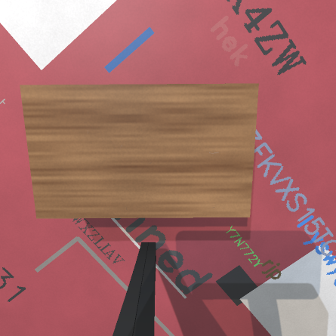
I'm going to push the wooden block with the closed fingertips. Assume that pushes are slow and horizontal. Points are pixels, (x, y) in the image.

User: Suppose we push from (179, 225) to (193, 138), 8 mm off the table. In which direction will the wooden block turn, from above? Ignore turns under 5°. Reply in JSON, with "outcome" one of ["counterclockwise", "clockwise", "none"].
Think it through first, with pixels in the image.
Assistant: In the image, it goes mostly up.
The center of mass is at (145, 148).
The push's line passes right of the center of mass.
Pushing up, right of the center of mass, turns it counterclockwise.
Answer: {"outcome": "counterclockwise"}
